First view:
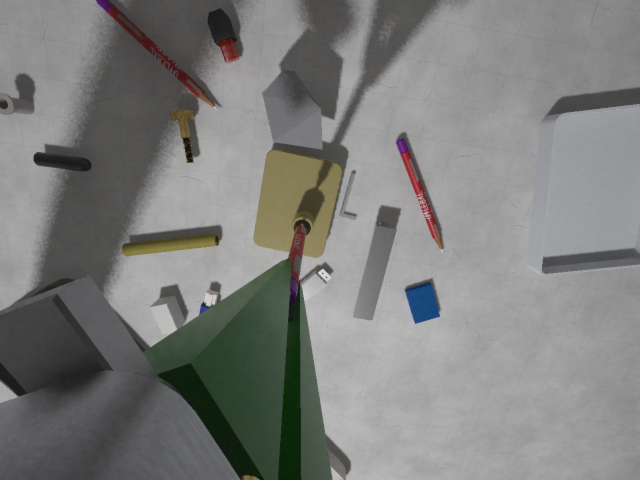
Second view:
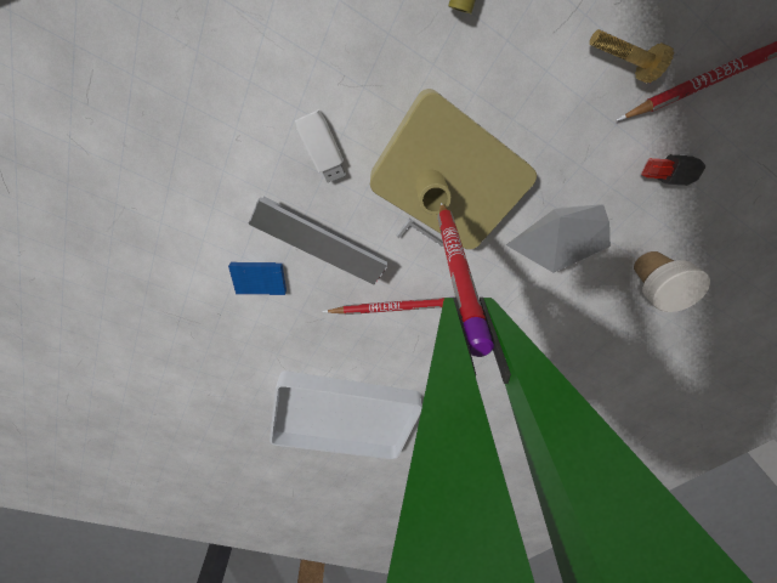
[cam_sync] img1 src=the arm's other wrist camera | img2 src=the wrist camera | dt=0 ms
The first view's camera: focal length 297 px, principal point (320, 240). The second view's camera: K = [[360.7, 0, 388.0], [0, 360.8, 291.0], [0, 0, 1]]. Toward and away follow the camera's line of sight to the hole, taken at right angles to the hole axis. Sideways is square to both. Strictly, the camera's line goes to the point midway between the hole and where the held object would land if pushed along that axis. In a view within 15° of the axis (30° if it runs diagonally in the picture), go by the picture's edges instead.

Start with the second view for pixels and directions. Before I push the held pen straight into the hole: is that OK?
No. Move the held pen 2.9 mm left and 3.0 mm closer to the camera. Then guide it straight in.
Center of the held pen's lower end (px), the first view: (302, 223)
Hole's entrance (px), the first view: (302, 227)
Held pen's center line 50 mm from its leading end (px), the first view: (298, 243)
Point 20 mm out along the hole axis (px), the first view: (300, 234)
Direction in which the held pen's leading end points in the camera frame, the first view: [0.00, -0.33, 0.95]
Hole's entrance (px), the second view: (435, 199)
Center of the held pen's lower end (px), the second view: (441, 203)
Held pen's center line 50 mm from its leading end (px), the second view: (451, 241)
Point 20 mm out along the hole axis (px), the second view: (439, 213)
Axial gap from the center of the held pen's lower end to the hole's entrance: 1.8 mm
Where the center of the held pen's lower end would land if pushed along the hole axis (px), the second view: (441, 202)
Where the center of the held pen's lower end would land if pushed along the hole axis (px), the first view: (302, 223)
